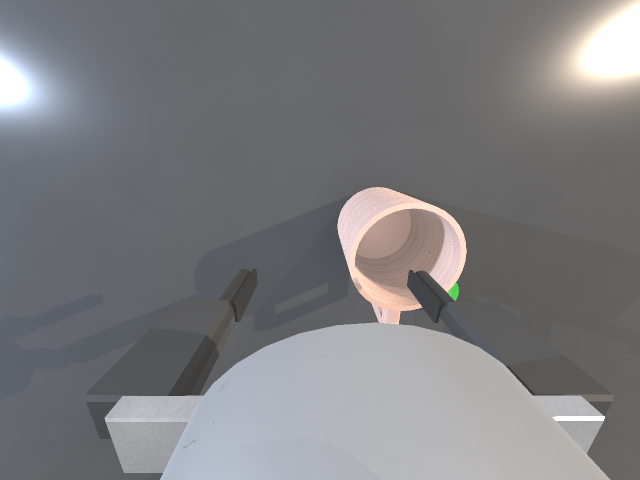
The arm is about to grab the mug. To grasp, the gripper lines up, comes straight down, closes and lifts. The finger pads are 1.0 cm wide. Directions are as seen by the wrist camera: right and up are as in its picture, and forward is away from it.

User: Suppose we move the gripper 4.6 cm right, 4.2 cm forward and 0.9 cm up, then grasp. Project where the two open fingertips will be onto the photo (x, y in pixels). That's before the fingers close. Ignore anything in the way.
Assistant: (335, 254) and (449, 256)

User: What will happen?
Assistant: It's held firmly, and lifts cleanly.
